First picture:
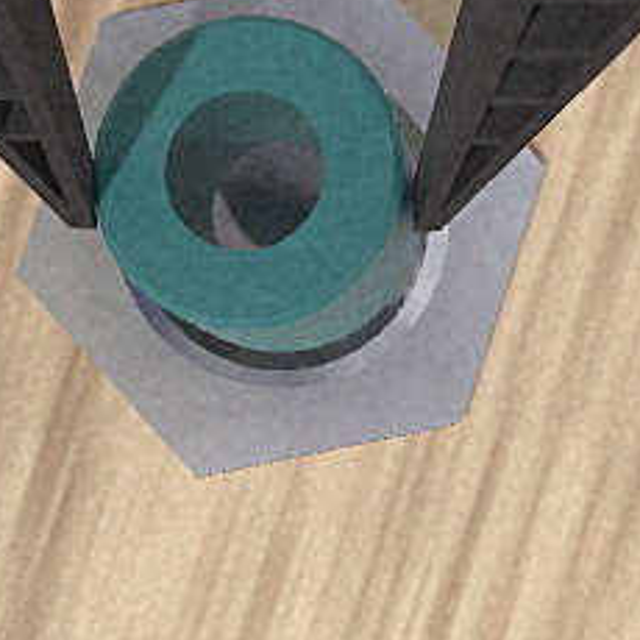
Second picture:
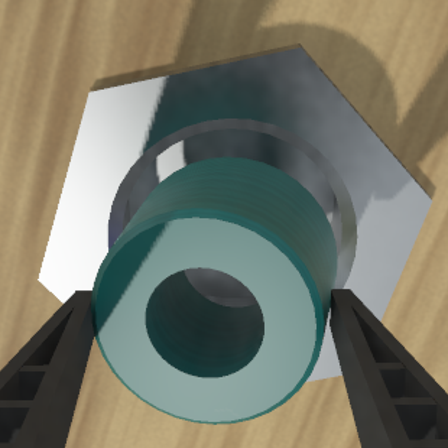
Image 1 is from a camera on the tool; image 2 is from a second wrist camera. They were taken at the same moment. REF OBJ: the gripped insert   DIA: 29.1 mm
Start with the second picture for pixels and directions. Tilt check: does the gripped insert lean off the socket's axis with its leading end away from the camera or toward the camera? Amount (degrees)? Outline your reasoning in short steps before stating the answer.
Leading end at (233, 258)
20 mm back along its center line: (207, 317)
If it were straight, that would be at (235, 321)
The difference has a component of 3.6 px toward the camera
At about 7.3 px/mm, that's 3.6 / 7.3 = 0.5 mm
Its back end leans asin(0.5 / 20) = 1° that way, so its leading end points away from the camera
Final answer: away, 1°

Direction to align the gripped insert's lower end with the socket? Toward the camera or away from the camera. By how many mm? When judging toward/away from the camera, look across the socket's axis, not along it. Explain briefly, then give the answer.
Leading end at (233, 258), socket at (232, 241)
Gap along the axis ≈ 6.2 mm
Pushed straight in, it lands at (232, 241)
Its miss has a component of 0.7 px away from the camera
Scale that way ≈ 6.47 px/mm
Offset = 0.7 / 6.47 = 0.1 mm
Final answer: toward, 0.1 mm

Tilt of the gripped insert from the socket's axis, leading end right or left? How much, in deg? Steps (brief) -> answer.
Leading end at (233, 258)
20 mm back along its center line: (207, 317)
If it were straight, that would be at (235, 321)
The difference has a component of 27.7 px left
At about 8.11 px/mm, that's 27.7 / 8.11 = 3.4 mm
Its back end leans asin(3.4 / 20) = 10° that way, so its leading end points right
Final answer: right, 10°
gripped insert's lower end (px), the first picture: (282, 212)
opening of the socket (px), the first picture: (281, 220)
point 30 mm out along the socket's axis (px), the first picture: (285, 170)
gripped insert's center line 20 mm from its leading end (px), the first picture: (247, 174)
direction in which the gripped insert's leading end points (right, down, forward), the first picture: [0.14, 0.04, 0.99]
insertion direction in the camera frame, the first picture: [-0.03, 0.02, 1.00]
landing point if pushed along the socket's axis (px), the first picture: (281, 221)

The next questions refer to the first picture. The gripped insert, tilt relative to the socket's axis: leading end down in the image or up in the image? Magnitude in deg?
down, 1°

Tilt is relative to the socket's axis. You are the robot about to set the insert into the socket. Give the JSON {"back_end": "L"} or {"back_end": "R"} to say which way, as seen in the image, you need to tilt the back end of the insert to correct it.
{"back_end": "R"}
